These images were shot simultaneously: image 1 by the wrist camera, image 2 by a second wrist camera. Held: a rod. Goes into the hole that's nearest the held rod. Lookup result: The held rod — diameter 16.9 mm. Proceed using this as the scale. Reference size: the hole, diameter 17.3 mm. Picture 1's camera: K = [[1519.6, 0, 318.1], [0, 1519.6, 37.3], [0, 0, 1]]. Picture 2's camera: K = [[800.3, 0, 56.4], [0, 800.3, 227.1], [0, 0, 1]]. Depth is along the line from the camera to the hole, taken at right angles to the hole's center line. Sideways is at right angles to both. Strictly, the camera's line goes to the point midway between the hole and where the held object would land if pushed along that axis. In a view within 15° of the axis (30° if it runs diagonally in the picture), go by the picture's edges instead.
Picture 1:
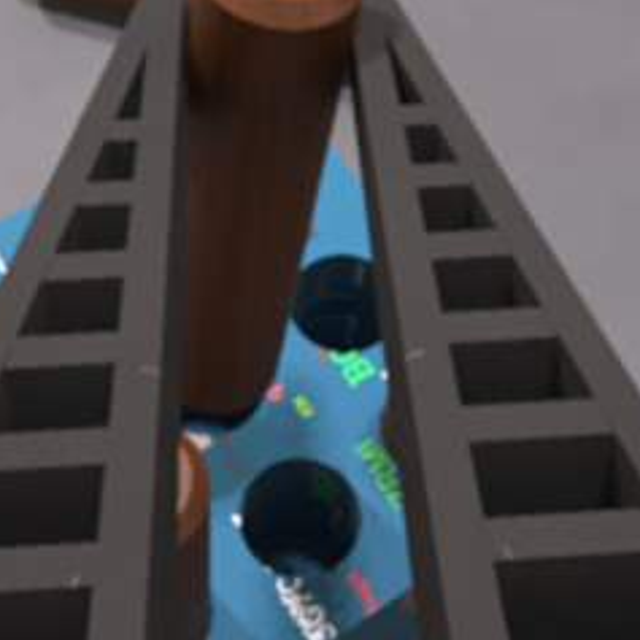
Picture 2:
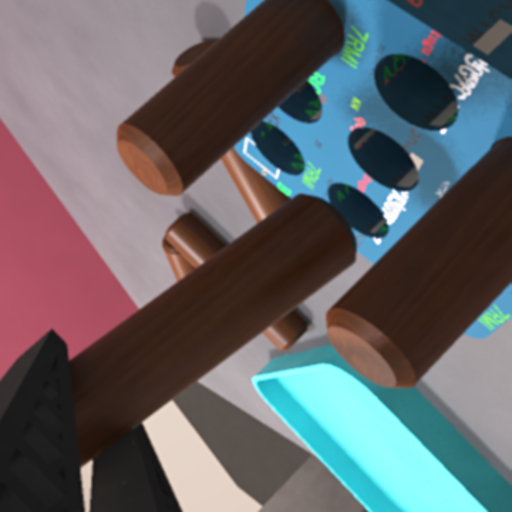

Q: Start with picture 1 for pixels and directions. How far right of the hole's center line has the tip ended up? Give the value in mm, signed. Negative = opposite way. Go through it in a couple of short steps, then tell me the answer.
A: Tip at x=214, y=364, hole at x=208, y=381
Gap along the axis ≈ 21.9 mm
Pushed straight in, it lands at x=214, y=434
Its miss has a component of 5.9 px right
Scale that way ≈ 6.85 px/mm
Offset = 5.9 / 6.85 = 0.9 mm
=> 0.9

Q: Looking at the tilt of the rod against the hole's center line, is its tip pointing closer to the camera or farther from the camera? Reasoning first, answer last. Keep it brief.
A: If it were straight, the rod would be seen about 27° from end-on
It's seen about 33° from end-on
Its back end leans 33 - 27 = 6° farther from the camera, so its tip points closer to the camera
=> Closer

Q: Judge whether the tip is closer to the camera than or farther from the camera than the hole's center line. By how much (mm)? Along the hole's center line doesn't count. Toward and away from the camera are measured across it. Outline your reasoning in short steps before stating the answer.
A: Picture 1: tip at x=214, y=364, hole at x=208, y=381
Picture 2: tip at x=332, y=223, hole at x=382, y=159
Let g be the gap along the axis, d the offset away from picture 1's camera, and s the offset to the right in picture 1
s ≈ 0.9 mm
In picture 1 it looks 2.1 mm out along the axis: 0.44 g + 0.9 d = 2.1
In picture 2 it looks 14.8 mm out along the axis: 0.86 g + 0.47 d - 0.18 s = 14.8
Solving: g = 22.0 mm, d = -8.4 mm
=> 8.4 mm closer

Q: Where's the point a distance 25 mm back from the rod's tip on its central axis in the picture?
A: x=233, y=253

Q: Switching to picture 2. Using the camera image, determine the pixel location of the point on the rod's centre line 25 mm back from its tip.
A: x=229, y=299

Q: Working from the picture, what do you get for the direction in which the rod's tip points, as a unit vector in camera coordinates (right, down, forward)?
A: [0.81, -0.57, 0.12]

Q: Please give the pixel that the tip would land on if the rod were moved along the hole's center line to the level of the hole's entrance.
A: x=406, y=152
